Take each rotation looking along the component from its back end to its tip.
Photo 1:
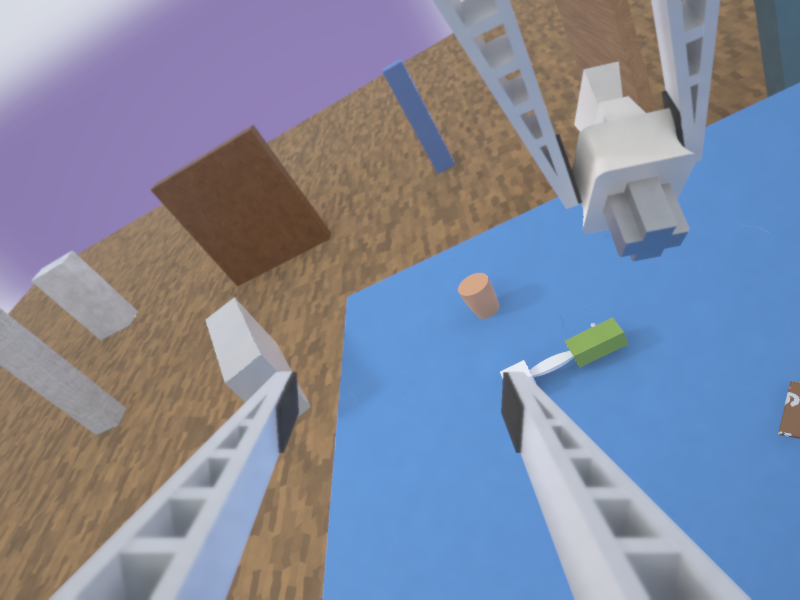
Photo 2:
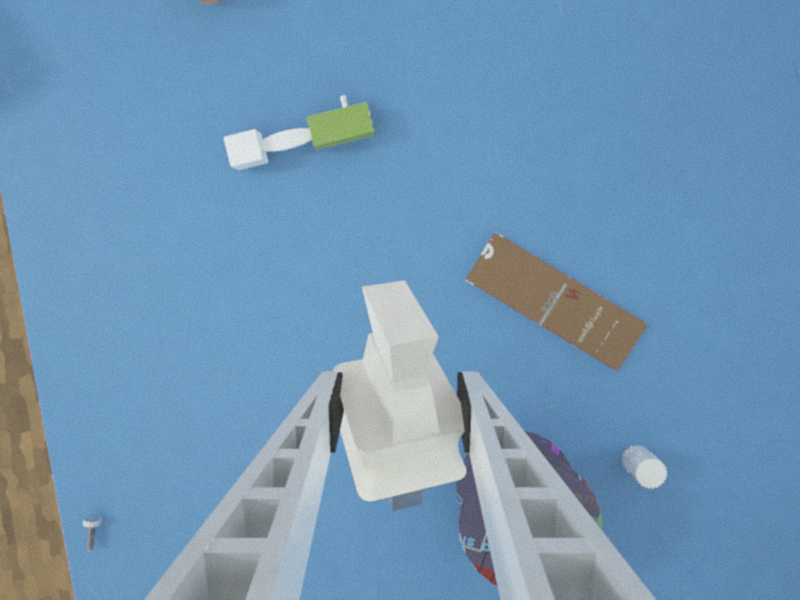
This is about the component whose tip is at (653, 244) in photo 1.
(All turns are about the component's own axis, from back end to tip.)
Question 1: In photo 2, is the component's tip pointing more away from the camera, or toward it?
Away
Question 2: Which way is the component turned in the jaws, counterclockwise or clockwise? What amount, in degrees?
Counterclockwise, 16.5°
